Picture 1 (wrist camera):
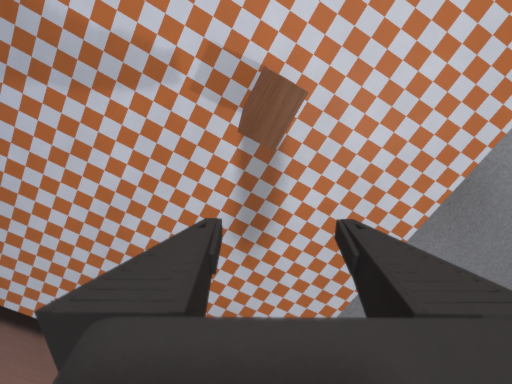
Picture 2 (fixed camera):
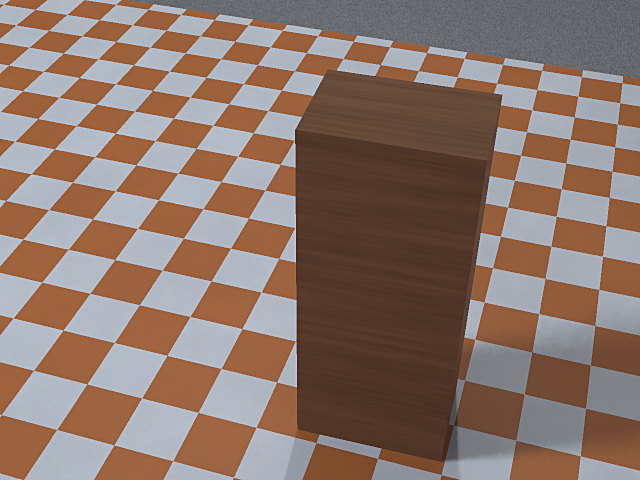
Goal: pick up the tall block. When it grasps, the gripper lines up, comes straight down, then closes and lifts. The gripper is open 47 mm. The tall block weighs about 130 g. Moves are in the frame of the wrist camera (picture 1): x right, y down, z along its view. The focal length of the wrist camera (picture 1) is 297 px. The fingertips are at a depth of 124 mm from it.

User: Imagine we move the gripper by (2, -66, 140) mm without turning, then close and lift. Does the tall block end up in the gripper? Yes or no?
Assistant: No

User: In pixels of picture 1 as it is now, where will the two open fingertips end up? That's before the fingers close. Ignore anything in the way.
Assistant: (242, 134) and (295, 134)
